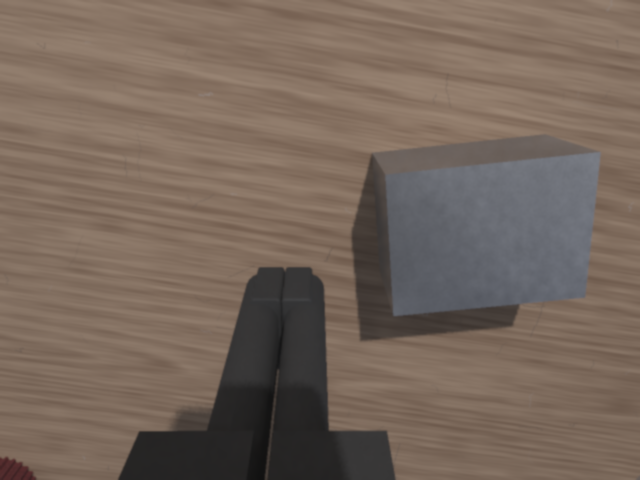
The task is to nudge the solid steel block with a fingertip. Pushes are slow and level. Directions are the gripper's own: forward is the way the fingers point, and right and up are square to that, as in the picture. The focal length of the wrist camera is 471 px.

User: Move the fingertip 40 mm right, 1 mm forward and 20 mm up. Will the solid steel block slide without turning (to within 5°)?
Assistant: Yes
